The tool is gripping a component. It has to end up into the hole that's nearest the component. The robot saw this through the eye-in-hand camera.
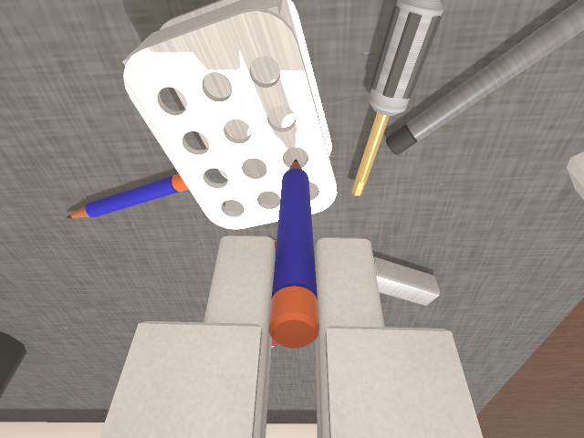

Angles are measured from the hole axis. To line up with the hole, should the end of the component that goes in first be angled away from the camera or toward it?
toward
